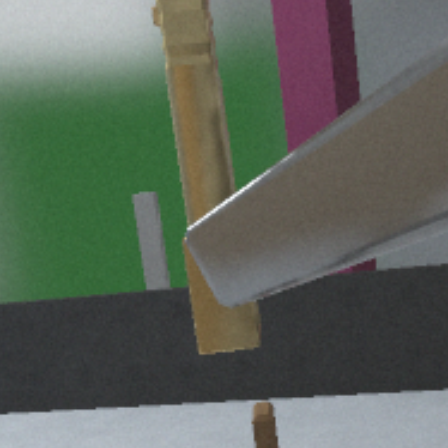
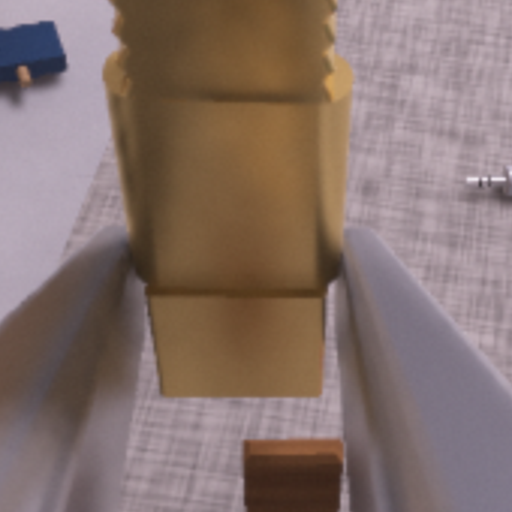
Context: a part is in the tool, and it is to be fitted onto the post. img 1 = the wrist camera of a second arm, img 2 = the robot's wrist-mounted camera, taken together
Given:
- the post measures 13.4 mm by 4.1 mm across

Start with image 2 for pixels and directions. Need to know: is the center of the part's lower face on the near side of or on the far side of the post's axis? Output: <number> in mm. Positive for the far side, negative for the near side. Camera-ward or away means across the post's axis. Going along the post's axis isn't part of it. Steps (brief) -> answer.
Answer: Image 2: bottom at (242, 364), post at (293, 447)
Image 1: bottom at (232, 342), post at (262, 407)
Let g be the gap along the axis, d the offset away from image 2's camera, and s the offset to the right in image 2
s ≈ -6.2 mm
In image 2 it looks 10.4 mm out along the axis: 0.53 g + 0.85 d + 0.03 s = 10.4
In image 1 it looks 12.3 mm out along the axis: 0.98 g + 0.21 s = 12.3
Solving: g = 13.9 mm, d = 3.8 mm
Final answer: 3.8
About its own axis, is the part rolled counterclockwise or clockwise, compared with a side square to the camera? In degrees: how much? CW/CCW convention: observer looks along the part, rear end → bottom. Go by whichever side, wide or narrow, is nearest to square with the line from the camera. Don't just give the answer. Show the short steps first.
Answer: Across its bottom, its midline runs from (162, 363) to (322, 364)
Square to the camera, that would run from (162, 367) to (321, 360)
So it's rolled about 4° clockwise
Final answer: 4 deg clockwise
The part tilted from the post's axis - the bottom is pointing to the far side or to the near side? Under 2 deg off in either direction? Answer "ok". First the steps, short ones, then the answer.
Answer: Bottom at (242, 364)
50 mm back along its center line: (227, 34)
If it were straight, that would be at (227, 36)
The difference has a component of 2.7 px to the far side
At about 7.11 px/mm, that's 2.7 / 7.11 = 0.4 mm
Its rear end leans asin(0.4 / 50) = 0° that way
Final answer: ok
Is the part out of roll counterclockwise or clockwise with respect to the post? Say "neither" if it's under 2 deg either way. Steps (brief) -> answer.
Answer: Across its bottom, its midline runs from (162, 363) to (322, 364)
Matched to the post, that would run from (162, 364) to (322, 363)
So it's rolled about 1° clockwise
Final answer: neither
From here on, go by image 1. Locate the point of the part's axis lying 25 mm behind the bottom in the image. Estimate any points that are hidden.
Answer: (212, 200)
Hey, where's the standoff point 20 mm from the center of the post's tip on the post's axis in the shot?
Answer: (249, 303)
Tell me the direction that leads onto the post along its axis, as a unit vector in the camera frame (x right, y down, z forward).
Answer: [0.10, 0.97, 0.21]
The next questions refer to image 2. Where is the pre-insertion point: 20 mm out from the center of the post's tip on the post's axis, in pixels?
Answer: (294, 359)
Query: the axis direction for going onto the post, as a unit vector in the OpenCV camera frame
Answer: [-0.09, 0.60, 0.80]
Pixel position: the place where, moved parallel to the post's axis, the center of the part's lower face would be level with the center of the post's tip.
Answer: (245, 424)
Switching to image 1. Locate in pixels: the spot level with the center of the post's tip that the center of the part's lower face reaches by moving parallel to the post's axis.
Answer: (241, 417)
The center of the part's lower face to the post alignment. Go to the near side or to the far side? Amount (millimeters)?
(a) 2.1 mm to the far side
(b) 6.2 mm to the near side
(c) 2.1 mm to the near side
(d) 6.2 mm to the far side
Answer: d
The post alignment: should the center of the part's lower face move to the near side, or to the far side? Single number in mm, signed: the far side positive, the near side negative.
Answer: 6.2
